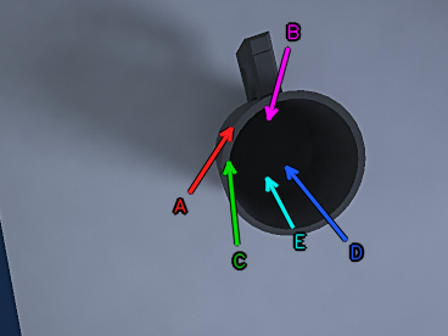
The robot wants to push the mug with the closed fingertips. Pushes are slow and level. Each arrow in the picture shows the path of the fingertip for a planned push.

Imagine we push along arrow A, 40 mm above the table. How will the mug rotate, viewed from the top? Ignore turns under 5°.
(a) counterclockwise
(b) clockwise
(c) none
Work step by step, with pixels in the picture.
The push goes from [190, 191] to [230, 129].
In the picture, it goes mostly up.
The center of mass is at [272, 146].
The push's line passes left of the center of mass.
Pushing up, left of the center of mass, turns it clockwise.
Answer: b
